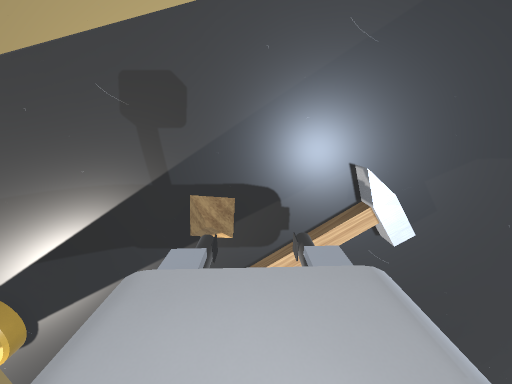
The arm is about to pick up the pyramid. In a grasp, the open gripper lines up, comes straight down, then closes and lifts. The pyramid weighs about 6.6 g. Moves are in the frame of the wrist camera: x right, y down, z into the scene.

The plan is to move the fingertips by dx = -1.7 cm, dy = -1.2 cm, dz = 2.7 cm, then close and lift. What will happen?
A finger hits the pyramid on the way in.

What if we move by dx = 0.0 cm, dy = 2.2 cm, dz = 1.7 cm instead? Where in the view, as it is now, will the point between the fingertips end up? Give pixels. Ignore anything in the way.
[255, 261]

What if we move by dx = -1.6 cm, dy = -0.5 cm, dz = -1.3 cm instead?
[233, 238]
